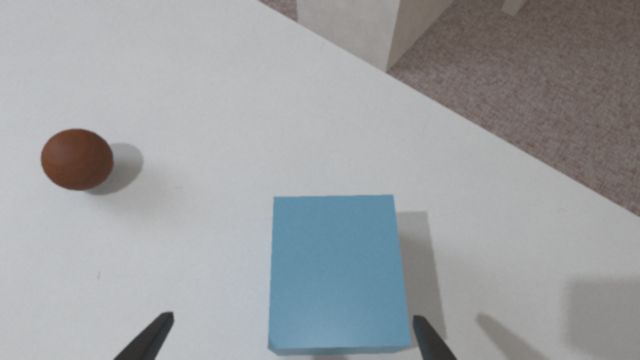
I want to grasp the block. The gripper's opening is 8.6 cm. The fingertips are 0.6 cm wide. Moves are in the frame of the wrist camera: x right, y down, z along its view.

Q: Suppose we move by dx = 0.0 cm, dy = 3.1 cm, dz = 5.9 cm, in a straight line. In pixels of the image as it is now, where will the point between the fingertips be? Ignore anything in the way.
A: (301, 338)

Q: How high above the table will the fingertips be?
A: 1.4 cm

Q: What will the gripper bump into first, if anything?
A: The block

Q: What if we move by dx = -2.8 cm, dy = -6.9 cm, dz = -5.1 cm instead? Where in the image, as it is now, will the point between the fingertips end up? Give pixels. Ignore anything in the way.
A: (154, 98)

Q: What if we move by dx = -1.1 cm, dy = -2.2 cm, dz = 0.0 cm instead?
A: (262, 258)

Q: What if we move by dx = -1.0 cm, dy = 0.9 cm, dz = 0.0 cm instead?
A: (264, 343)

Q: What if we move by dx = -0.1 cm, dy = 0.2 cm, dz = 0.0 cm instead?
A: (291, 325)
